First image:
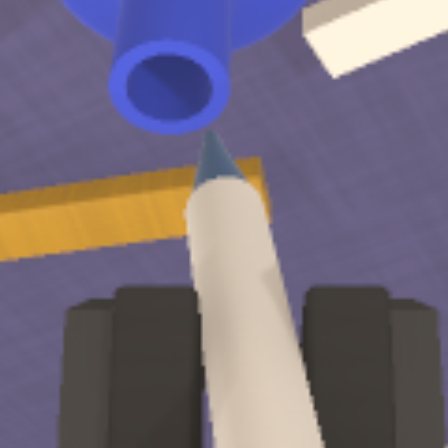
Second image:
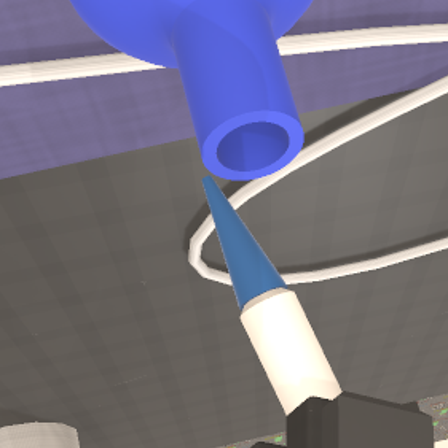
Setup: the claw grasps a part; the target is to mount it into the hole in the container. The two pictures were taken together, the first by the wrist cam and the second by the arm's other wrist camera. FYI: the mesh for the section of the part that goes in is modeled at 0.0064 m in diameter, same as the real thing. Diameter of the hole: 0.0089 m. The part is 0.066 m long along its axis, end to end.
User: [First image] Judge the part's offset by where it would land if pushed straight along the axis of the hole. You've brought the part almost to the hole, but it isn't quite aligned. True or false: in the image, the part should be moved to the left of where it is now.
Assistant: True
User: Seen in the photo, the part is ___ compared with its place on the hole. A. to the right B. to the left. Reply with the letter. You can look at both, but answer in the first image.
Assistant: A
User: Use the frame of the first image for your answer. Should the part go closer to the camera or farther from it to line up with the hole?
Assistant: Closer
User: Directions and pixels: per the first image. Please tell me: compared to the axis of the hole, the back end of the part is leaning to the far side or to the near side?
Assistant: near side
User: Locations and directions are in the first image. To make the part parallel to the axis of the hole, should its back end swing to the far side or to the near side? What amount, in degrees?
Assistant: far side, 17 degrees
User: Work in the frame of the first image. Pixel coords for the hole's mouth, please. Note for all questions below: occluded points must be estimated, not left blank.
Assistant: (169, 88)
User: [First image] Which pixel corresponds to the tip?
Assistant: (210, 135)
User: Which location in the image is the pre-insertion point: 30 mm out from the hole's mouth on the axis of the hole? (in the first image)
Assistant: (151, 312)
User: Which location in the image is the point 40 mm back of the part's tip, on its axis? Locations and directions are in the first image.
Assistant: (252, 360)
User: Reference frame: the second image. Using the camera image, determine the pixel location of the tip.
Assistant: (206, 178)
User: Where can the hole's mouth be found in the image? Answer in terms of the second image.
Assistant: (253, 147)
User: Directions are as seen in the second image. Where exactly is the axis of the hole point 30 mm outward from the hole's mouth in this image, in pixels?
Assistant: (318, 378)
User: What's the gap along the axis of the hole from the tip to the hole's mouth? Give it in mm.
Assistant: 1.7 mm
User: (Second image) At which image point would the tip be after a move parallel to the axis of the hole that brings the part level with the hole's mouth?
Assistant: (203, 166)
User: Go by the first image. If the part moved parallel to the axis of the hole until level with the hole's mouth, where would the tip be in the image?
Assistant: (210, 124)
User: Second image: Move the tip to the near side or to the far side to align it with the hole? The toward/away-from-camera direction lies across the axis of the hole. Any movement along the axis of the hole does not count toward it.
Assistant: near side
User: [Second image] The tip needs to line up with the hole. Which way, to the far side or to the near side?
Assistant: near side
